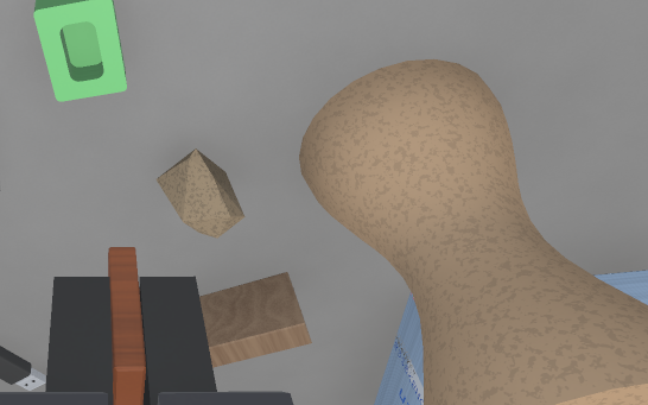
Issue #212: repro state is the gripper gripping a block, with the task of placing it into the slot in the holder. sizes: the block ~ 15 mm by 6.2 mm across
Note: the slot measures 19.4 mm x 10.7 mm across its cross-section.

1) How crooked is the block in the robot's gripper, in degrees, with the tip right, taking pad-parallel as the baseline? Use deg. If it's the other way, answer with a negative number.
-1
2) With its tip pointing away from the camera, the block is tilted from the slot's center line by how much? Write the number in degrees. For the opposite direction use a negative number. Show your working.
If it were straight, the block would be seen about 49° from end-on
It's seen about 49° from end-on
Its back end leans 49 - 49 = 0°
Final answer: 0
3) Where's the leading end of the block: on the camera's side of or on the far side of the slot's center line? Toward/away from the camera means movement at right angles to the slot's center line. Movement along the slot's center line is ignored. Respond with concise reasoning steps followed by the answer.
Tip at [121, 266], slot at [82, 52]
Gap along the axis ≈ 68.6 mm
Pushed straight in, it lands at [111, 105]
Its miss has a component of 53.8 px away from the camera
Scale that way ≈ 2.79 px/mm
Offset = 53.8 / 2.79 = 19.3 mm
Final answer: far side
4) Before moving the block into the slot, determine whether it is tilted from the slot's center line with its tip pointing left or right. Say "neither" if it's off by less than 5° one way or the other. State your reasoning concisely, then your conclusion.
Tip at [121, 266]
30 mm back along its center line: [128, 381]
If it were straight, that would be at [128, 381]
The difference has a component of 0.0 px left
At about 5.03 px/mm, that's 0.0 / 5.03 = 0.0 mm
Its back end leans asin(0.0 / 30) = 0° that way
Final answer: neither
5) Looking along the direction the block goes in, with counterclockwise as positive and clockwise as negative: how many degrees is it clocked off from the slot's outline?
-10°
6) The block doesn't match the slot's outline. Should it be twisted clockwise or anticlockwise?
anticlockwise
